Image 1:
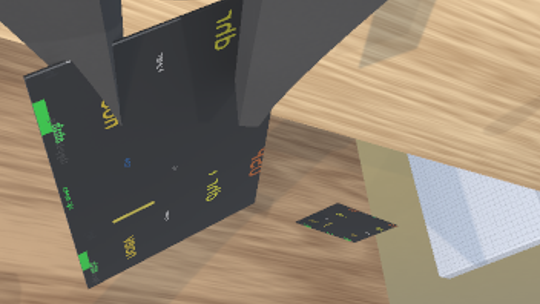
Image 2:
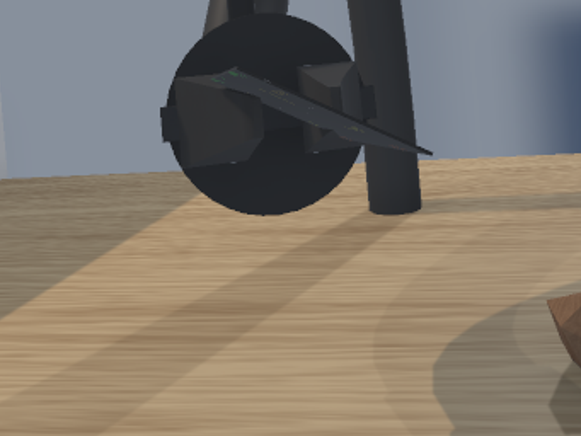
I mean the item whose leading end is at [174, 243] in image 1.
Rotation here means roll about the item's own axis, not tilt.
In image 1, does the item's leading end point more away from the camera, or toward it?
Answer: Away
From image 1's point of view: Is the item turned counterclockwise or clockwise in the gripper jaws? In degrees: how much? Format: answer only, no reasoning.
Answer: Counterclockwise, 29.3°
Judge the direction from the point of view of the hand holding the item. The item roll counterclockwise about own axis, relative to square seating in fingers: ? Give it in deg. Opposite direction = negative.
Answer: 29.3
